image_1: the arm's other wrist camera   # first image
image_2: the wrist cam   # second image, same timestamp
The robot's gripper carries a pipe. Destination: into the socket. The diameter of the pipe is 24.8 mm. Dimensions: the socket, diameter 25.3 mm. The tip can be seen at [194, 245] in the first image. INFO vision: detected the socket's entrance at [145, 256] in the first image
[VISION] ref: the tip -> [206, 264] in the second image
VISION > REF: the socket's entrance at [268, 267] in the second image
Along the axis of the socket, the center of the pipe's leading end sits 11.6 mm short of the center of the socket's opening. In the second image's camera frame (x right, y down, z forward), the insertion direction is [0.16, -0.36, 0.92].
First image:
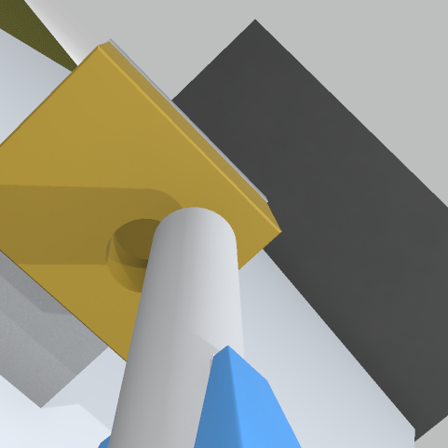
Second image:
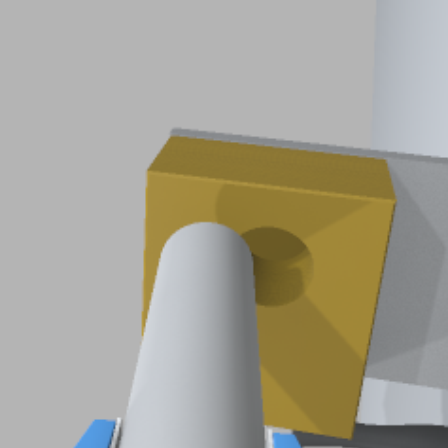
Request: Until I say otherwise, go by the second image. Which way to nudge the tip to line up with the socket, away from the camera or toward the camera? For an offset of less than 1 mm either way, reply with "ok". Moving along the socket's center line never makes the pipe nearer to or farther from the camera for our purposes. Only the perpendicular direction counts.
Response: Away

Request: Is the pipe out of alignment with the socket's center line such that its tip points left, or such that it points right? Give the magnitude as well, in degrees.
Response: Left, 7°

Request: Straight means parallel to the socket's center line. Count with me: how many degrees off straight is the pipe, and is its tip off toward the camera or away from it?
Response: 3 degrees, away from the camera.

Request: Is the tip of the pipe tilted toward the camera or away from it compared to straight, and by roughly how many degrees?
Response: Away from the camera, 3°

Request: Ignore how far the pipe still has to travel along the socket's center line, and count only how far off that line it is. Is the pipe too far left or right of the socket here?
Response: left
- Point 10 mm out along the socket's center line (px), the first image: [144, 269]
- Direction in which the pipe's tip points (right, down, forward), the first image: [0.03, -0.34, 0.94]
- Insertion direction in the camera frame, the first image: [-0.03, -0.24, 0.97]
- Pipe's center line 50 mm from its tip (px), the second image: [197, 383]
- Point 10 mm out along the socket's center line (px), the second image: [266, 285]
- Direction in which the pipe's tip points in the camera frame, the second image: [0.03, -0.34, 0.94]
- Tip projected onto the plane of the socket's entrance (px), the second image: [212, 245]
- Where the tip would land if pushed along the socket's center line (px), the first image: [193, 232]

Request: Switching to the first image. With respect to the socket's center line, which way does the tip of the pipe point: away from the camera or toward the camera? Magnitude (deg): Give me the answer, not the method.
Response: Toward, 6°

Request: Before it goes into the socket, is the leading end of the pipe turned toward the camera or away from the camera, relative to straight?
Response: toward

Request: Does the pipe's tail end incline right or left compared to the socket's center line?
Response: Left

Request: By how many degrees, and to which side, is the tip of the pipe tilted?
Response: 4° to the right
